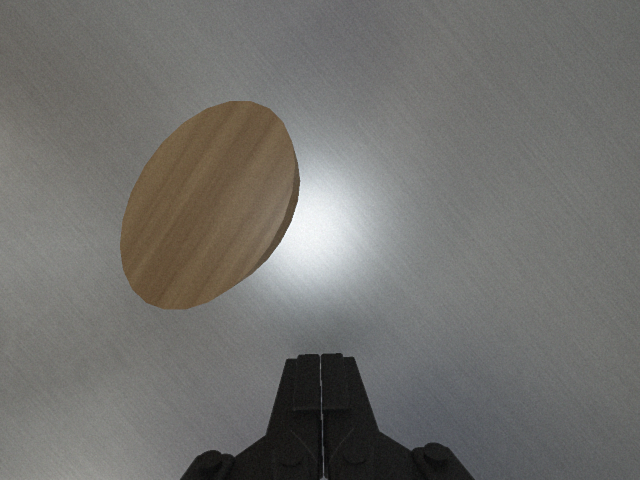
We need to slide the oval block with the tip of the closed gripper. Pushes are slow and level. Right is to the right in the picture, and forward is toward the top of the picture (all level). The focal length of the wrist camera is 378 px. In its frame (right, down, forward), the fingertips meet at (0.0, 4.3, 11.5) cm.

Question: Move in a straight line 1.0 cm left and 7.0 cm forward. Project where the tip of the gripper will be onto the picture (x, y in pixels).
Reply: (287, 150)

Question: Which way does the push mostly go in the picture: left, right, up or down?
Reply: up

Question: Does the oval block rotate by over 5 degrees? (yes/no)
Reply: yes
